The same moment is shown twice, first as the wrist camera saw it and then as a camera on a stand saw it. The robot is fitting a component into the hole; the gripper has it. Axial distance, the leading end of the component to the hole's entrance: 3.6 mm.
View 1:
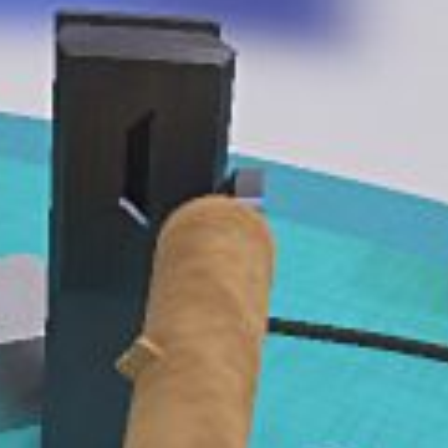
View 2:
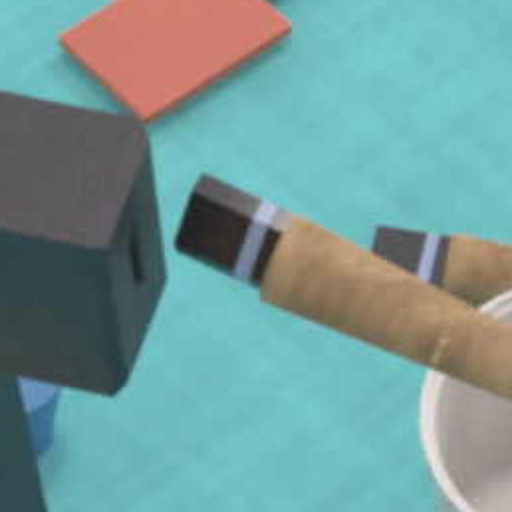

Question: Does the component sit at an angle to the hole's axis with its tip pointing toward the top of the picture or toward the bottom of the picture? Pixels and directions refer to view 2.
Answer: up
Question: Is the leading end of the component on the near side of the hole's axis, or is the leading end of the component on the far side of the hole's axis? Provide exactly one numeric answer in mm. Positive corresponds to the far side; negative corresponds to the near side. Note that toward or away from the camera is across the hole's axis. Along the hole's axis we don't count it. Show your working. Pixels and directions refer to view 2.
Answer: View 2: tip at (184, 214), hole at (136, 258)
View 1: tip at (223, 197), hole at (137, 167)
Let g be the gap along the axis, d the offset away from view 2's camera, and s the offset downward in view 2
s ≈ -7.8 mm
In view 2 it looks 5.7 mm out along the axis: 0.97 g + 0.25 d = 5.7
In view 1 it looks 5.3 mm out along the axis: 0.24 g + 0.88 d + 0.41 s = 5.3
Solving: g = 3.6 mm, d = 8.7 mm
So: 8.7
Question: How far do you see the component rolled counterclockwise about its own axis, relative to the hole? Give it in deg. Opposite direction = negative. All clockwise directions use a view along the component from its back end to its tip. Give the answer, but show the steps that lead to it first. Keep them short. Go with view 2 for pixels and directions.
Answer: Across its tip, its midline runs from (172, 249) to (197, 178)
Matched to the hole, that would run from (182, 237) to (188, 190)
So it's rolled about 33° clockwise
So: -33
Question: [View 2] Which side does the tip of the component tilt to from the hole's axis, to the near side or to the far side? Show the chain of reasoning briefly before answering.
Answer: If it were straight, the component would be seen about 76° from end-on
It's seen about 78° from end-on
Its back end leans 78 - 76 = 2° to the far side, so its tip points to the near side
So: near side
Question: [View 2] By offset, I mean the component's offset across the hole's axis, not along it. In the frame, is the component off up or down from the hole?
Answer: up
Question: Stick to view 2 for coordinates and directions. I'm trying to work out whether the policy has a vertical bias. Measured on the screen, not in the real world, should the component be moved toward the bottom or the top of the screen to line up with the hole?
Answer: Bottom
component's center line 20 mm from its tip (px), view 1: (213, 269)
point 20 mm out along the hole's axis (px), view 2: (268, 286)
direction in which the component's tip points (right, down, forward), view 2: [-0.90, -0.42, 0.08]
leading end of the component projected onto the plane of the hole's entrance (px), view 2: (161, 209)
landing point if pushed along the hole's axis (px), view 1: (219, 189)
